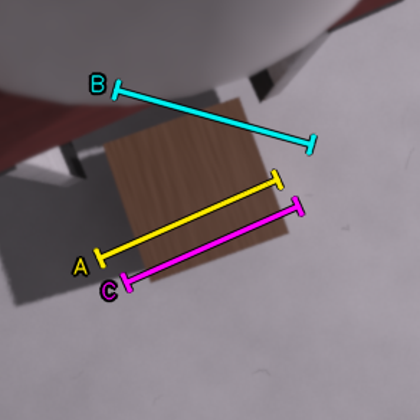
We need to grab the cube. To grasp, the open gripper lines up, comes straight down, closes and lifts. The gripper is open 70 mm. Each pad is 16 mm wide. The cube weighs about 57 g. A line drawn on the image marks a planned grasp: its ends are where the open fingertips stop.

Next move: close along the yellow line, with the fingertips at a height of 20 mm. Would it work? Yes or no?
Yes
